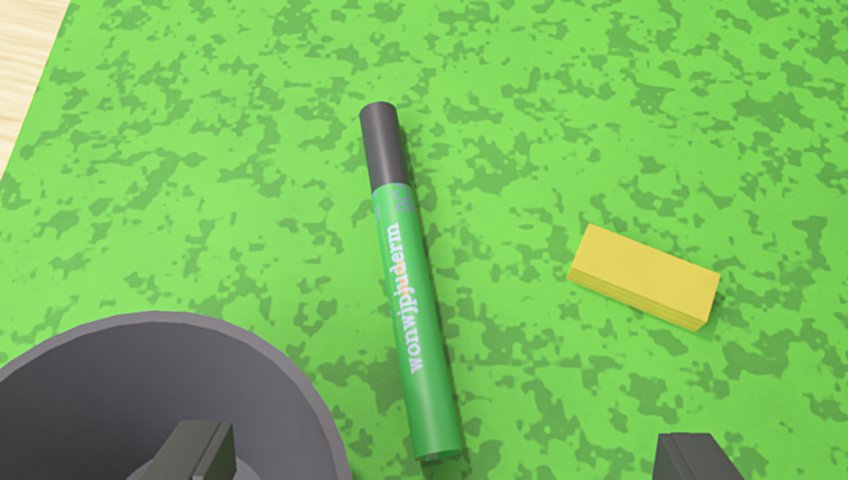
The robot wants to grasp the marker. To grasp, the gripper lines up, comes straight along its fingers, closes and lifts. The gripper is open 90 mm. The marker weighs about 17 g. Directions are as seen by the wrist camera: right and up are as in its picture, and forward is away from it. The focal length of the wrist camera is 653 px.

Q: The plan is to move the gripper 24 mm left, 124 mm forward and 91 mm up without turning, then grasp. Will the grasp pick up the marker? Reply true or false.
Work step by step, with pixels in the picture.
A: Open fingertips: [265, 126] and [487, 129]
Their height above the table: 13 mm
Way in: clear.
The fingers overlap it by 10 mm from their tips.
Width at the pads: 16 mm
Once gripped, the pads press on it about 20° from head-on.
Weight: about 17 g
Center of mass: [404, 261]
The pads can hold that.
Answer: true

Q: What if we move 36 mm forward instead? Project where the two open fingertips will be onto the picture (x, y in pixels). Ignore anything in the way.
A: [273, 403] and [605, 411]

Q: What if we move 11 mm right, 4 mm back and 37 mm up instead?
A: [281, 276] and [713, 285]

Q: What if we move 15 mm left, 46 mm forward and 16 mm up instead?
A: [230, 339] and [546, 346]

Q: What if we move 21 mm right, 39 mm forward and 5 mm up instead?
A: [352, 385] and [681, 392]

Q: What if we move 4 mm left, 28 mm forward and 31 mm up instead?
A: [250, 290] and [599, 298]
